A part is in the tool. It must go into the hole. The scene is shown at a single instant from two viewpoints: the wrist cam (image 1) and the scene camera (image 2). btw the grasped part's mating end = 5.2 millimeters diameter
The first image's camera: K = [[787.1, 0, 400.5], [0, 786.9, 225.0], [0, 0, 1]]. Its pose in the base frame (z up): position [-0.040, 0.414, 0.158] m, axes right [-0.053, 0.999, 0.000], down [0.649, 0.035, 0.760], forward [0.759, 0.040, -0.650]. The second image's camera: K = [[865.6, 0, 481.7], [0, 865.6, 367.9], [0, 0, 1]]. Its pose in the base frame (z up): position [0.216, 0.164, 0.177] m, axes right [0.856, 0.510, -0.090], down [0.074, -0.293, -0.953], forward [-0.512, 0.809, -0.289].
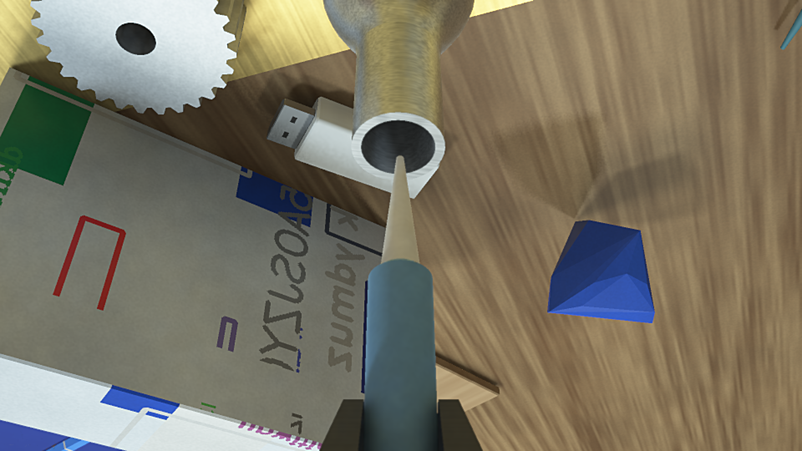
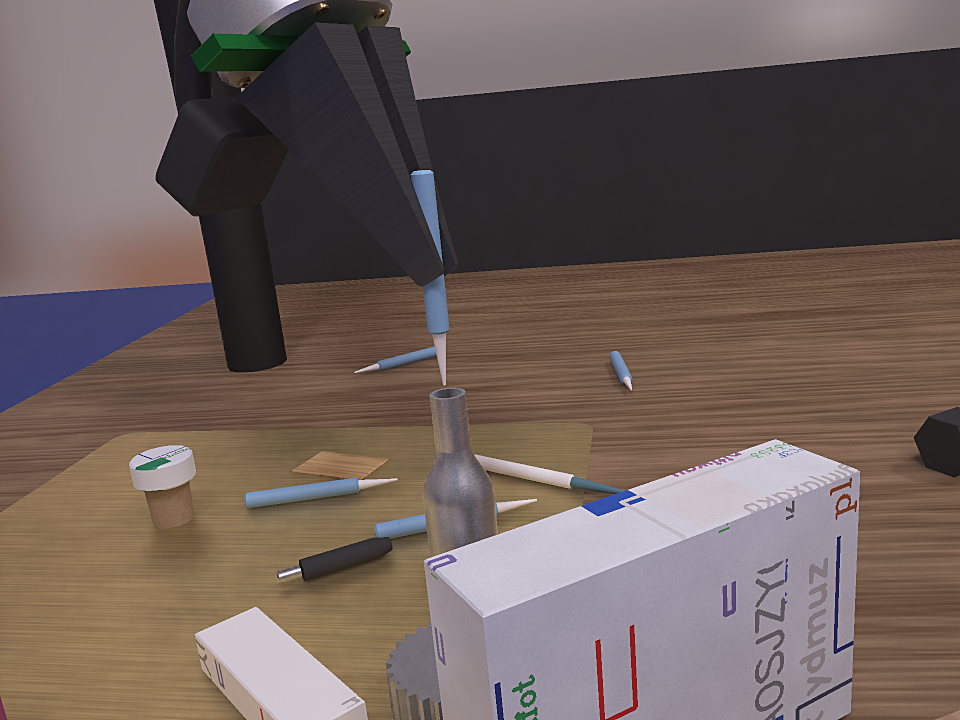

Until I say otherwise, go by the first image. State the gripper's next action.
It's lined up and straight, so push it straight in.
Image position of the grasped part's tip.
[400, 158]
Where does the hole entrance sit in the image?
[398, 147]
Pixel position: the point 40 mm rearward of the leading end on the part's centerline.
[400, 418]
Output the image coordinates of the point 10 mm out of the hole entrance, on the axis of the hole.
[398, 198]
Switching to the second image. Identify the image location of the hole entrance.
[447, 393]
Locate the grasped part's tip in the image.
[444, 384]
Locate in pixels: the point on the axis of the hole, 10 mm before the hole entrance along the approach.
[444, 368]
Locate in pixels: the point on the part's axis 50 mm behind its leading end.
[430, 252]
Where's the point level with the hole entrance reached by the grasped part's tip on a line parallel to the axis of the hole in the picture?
[445, 393]
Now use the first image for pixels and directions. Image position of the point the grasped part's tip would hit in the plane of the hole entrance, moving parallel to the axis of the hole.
[400, 142]
